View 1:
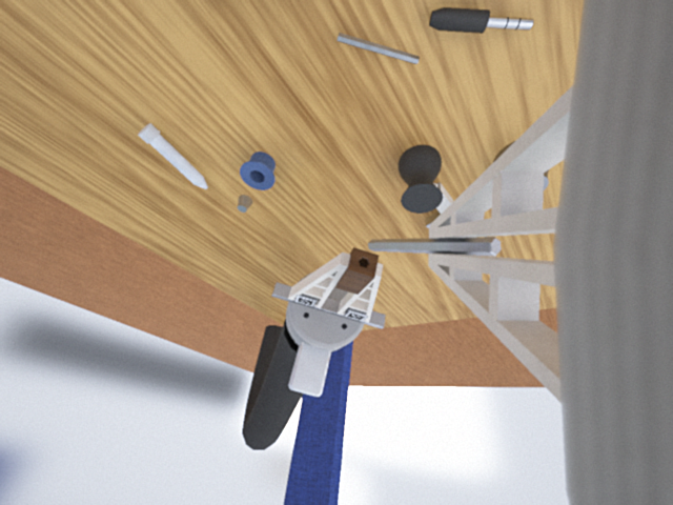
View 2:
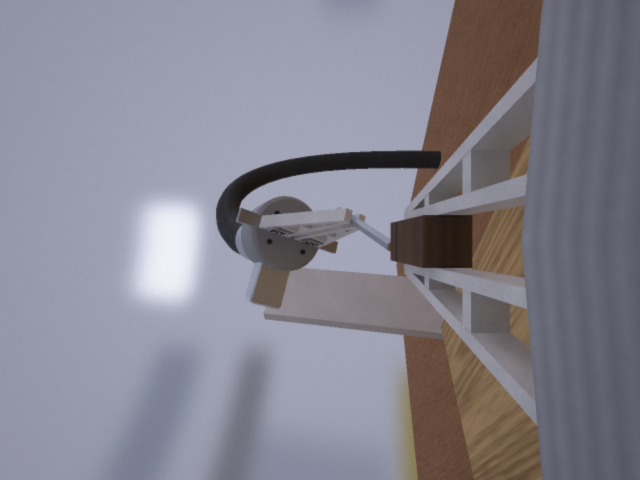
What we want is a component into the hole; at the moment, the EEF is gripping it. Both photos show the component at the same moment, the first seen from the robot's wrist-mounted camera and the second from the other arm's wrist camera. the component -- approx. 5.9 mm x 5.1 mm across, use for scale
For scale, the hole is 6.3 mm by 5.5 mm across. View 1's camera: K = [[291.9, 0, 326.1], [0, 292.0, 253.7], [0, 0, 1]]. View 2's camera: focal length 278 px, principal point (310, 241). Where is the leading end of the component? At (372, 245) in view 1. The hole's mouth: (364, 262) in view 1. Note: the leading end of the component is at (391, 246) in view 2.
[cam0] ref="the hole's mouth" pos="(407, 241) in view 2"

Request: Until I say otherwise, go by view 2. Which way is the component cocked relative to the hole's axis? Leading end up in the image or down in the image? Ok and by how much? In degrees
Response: down, 21°
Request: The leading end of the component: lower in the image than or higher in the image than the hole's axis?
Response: lower
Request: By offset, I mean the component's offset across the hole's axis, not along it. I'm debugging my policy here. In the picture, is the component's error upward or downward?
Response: Downward
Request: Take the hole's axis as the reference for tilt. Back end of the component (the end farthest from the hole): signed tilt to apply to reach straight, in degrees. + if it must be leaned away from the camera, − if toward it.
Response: 21°
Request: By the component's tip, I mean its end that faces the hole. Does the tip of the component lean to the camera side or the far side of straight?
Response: It leans to the far side, by 21°.
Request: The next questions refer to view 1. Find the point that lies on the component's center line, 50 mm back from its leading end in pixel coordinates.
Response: (457, 246)
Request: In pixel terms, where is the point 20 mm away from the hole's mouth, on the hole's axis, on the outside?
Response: (376, 247)
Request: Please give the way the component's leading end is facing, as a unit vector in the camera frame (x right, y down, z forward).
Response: [-0.44, -0.03, 0.90]
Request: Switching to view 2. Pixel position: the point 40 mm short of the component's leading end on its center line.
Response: (354, 221)
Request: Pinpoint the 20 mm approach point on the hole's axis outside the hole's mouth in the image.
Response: (393, 241)
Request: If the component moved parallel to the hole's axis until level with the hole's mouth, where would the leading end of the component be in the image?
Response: (407, 247)
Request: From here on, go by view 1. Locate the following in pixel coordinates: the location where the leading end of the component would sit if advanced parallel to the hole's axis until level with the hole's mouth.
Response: (359, 261)
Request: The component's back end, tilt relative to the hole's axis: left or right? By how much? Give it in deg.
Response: right, 17°
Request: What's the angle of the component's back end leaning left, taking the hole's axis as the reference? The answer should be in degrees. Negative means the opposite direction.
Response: -17
